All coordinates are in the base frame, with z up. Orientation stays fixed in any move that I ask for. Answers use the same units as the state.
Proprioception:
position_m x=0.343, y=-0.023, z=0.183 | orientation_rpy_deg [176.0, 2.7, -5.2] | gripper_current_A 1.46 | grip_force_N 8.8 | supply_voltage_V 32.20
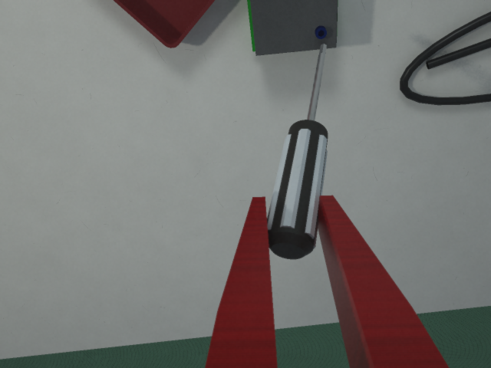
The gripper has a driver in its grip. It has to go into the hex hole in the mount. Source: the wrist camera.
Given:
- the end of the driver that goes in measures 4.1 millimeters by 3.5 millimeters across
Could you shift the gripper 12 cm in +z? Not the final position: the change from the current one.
x=0.000, y=0.000, z=0.120
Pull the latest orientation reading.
[176.0, 2.7, -5.2]
